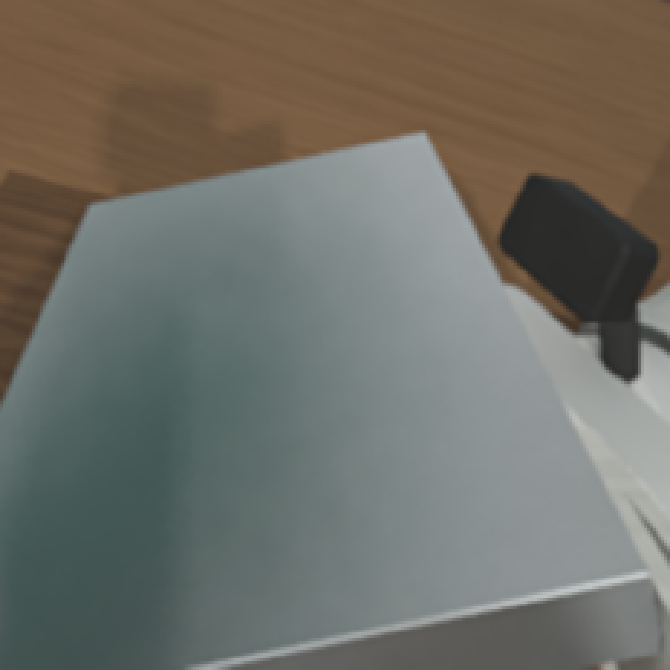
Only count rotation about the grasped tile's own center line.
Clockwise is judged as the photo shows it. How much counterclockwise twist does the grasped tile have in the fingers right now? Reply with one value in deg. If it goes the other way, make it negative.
13
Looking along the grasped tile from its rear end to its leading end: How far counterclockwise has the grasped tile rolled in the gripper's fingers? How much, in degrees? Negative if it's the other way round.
13
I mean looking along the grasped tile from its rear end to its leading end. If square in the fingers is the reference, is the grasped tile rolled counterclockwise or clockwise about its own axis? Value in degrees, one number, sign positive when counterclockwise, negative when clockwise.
13
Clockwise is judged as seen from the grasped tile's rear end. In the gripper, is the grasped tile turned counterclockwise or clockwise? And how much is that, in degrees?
counterclockwise, 13°
